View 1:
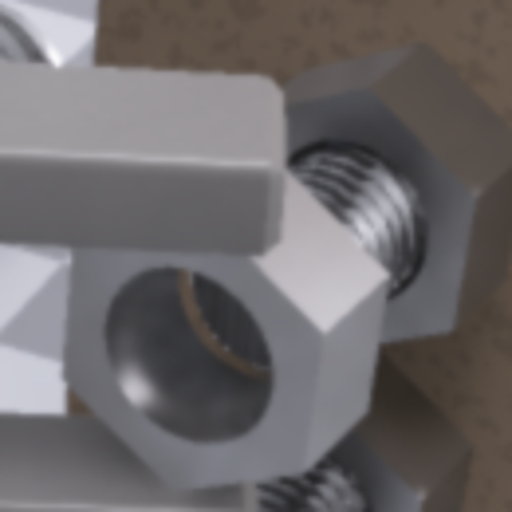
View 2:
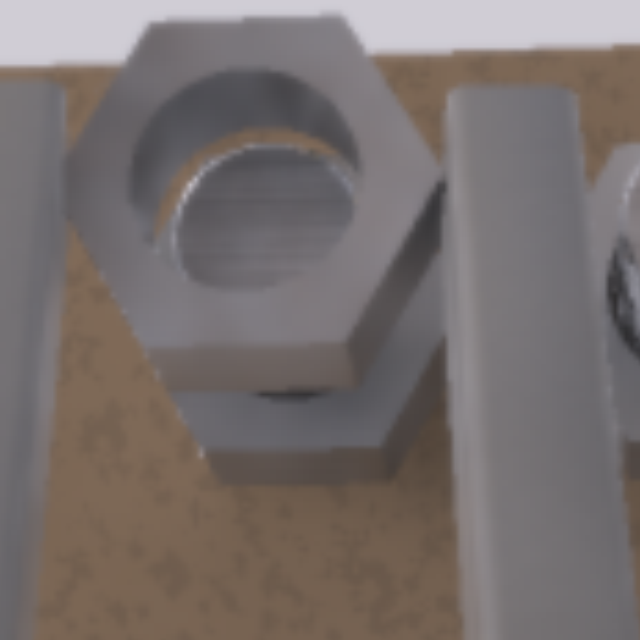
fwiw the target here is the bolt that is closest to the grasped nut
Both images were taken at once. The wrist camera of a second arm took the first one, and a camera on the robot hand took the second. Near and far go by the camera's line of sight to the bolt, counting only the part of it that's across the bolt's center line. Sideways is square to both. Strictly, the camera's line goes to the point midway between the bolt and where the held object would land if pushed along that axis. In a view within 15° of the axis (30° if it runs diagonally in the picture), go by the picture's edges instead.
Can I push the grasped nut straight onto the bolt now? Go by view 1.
Yes. It's lined up and straight, so slide it straight on.
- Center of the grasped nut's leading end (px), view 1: x=259, y=296
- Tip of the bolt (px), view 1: x=260, y=297
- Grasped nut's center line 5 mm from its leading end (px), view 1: x=218, y=331
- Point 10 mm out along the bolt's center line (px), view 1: x=176, y=369
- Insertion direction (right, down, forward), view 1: [0.45, -0.51, 0.74]
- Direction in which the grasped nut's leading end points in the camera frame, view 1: [0.45, -0.51, 0.74]
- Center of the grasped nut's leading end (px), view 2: x=264, y=232
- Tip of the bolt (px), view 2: x=267, y=233
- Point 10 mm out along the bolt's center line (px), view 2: x=244, y=167
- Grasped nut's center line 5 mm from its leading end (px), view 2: x=253, y=201
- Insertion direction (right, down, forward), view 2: [0.12, 0.40, 0.91]
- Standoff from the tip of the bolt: 0.1 mm
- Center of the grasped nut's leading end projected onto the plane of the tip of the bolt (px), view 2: x=264, y=233
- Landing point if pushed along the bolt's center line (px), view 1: x=260, y=295
